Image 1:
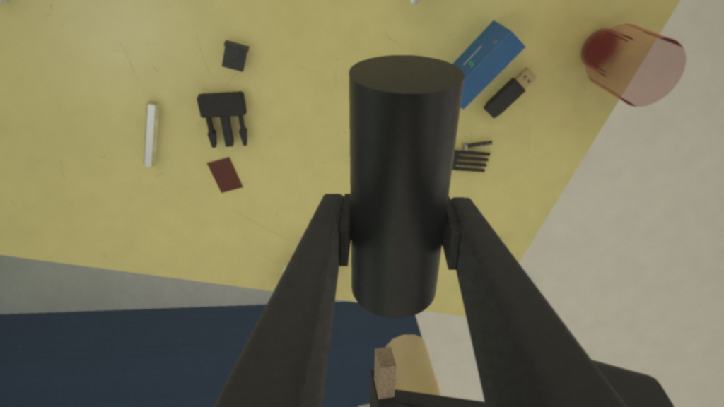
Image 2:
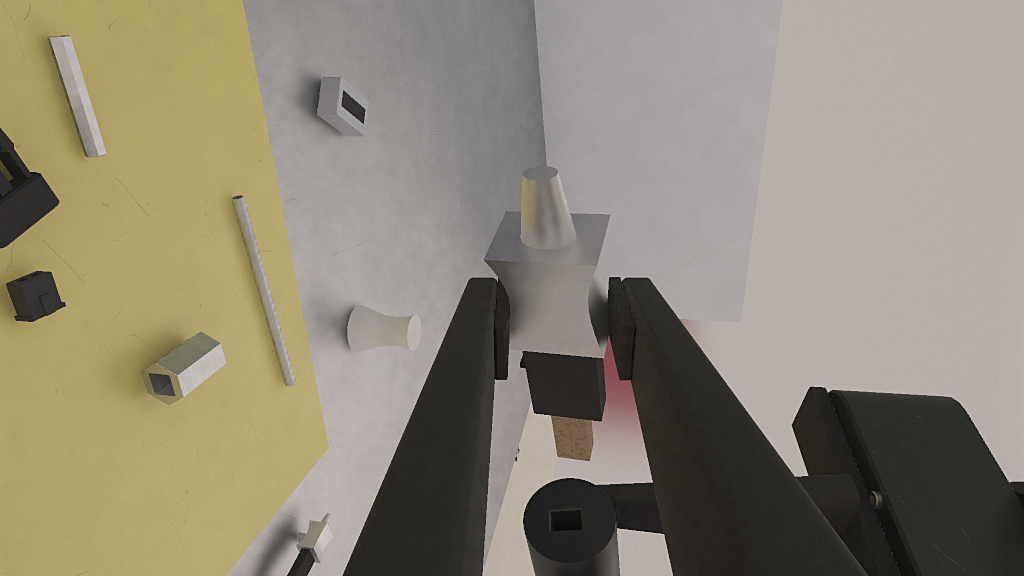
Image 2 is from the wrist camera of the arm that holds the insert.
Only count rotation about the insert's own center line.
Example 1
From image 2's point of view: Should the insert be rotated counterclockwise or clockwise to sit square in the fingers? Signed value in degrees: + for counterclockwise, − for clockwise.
14
